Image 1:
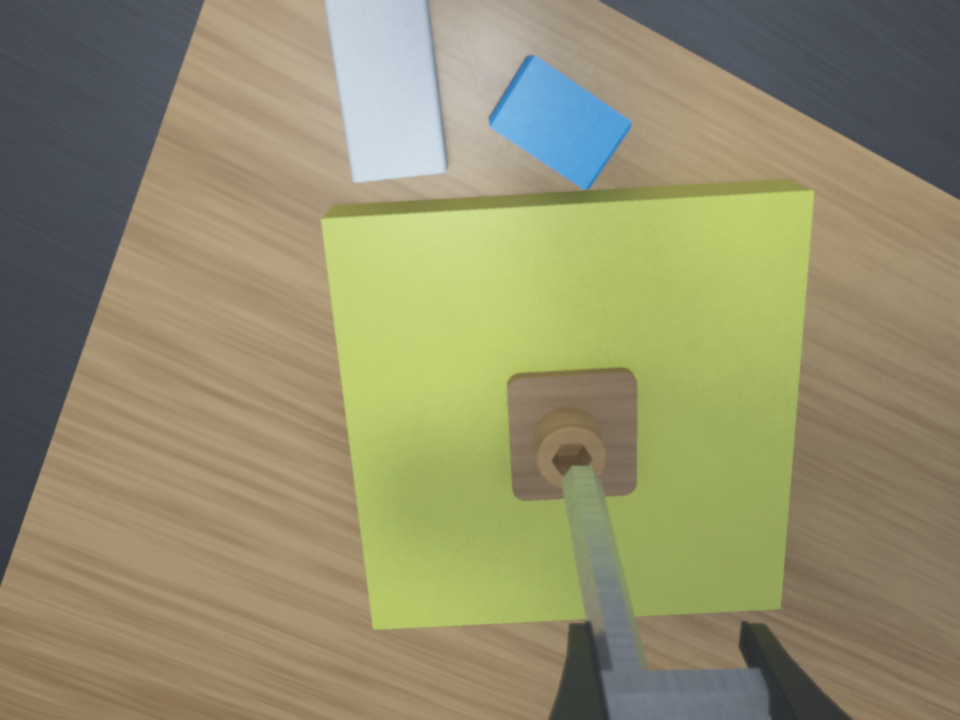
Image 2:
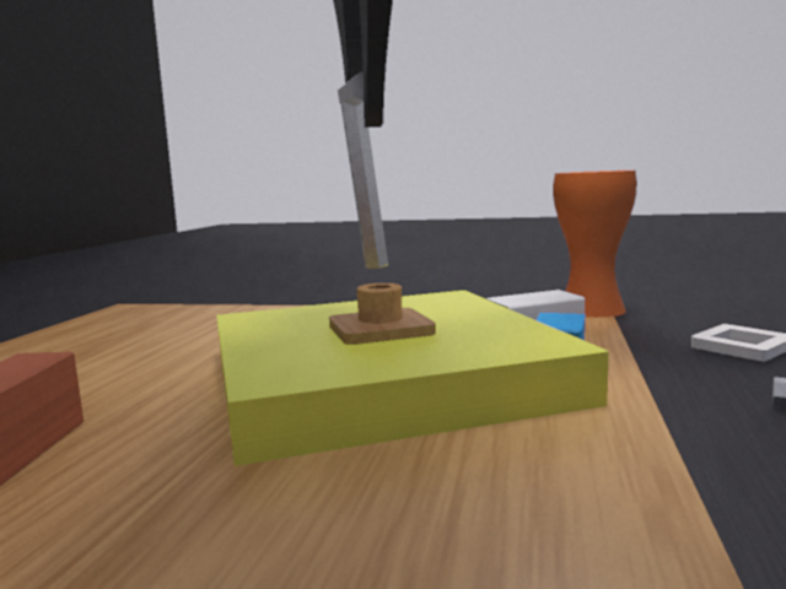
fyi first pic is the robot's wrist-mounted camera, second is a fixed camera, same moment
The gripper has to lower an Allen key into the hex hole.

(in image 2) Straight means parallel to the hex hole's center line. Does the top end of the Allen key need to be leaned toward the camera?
No
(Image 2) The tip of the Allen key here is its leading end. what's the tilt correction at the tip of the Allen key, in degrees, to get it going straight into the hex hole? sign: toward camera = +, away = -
+2°
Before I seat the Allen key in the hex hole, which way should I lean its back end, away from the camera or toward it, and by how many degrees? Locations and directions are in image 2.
Away from the camera, by 2 degrees.
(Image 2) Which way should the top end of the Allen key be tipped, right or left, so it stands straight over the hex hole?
It should be tipped right.
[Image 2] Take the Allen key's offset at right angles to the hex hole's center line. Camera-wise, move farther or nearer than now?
Farther
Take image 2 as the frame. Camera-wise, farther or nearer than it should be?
Nearer
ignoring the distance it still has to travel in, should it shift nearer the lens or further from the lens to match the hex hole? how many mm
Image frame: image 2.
further from the lens, 1 mm
